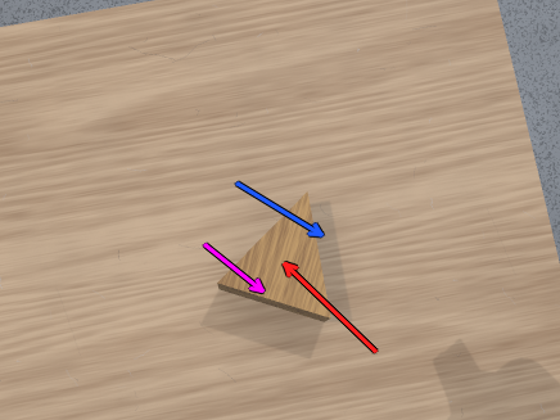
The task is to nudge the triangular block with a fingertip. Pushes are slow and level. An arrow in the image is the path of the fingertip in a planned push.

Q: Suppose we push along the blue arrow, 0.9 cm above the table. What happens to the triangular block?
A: It slides, and turns clockwise by about 40° (seen from above).
